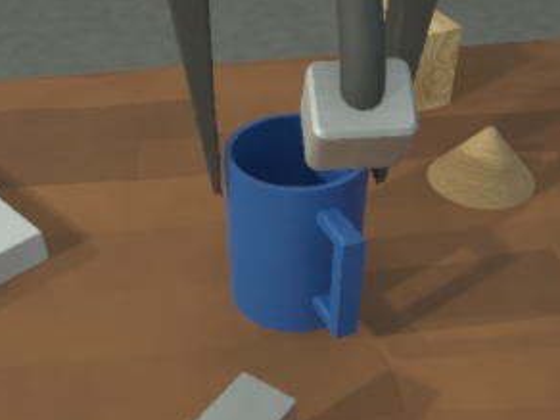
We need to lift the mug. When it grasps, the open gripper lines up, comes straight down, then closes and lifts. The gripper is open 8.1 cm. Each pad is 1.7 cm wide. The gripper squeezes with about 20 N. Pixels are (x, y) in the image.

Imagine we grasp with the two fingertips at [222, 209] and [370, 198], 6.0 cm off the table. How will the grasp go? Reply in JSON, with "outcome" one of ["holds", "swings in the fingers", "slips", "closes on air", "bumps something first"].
{"outcome": "holds"}
